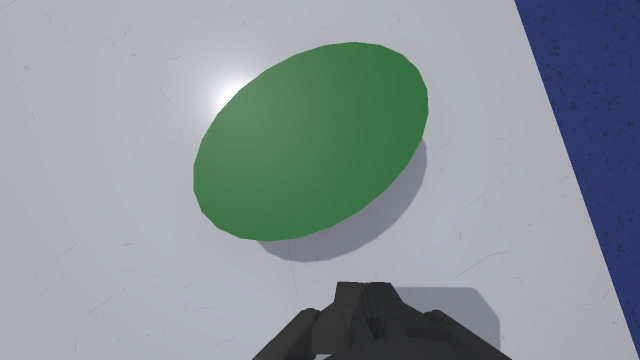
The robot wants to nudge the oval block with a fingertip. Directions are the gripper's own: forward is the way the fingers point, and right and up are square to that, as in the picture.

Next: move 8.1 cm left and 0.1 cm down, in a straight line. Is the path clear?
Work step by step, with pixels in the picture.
Path of the gripper's tip: [363, 293] to [178, 293]
Height above the table: 1.6 cm to 1.6 cm
Nothing is in the way.
Answer: Yes.

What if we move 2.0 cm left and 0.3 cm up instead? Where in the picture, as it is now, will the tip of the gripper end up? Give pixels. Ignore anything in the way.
[317, 287]

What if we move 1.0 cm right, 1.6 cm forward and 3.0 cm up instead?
[383, 216]
